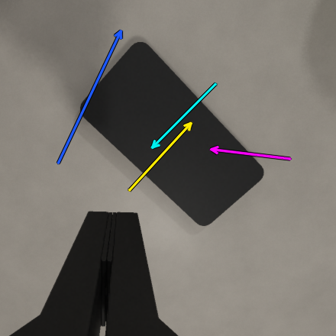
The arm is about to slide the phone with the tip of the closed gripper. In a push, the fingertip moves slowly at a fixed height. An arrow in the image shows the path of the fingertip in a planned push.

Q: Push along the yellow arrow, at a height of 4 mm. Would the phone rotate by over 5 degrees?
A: No.
